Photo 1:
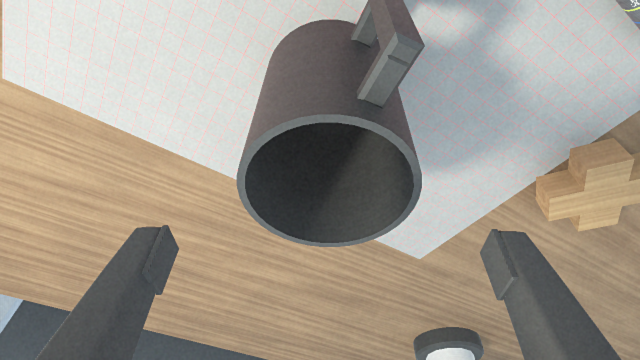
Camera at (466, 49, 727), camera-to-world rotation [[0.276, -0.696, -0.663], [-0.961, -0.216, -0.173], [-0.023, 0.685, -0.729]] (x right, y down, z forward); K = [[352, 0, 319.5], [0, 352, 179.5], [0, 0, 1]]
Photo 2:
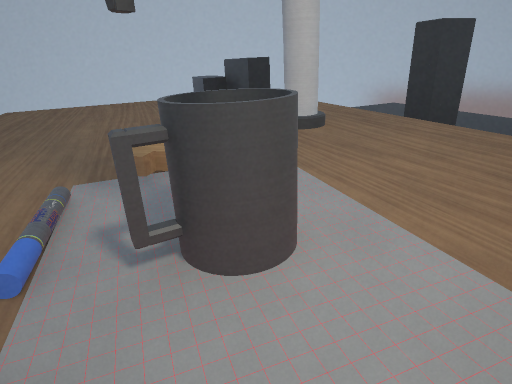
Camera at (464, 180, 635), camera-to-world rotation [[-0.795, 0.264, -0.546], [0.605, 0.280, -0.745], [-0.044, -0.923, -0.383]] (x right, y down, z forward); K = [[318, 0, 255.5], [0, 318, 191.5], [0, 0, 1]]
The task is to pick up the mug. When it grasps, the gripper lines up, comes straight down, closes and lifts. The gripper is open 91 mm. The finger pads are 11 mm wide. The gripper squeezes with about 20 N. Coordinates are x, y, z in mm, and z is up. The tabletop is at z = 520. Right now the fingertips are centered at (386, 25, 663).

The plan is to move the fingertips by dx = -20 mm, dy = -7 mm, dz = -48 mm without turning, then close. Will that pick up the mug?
Yes
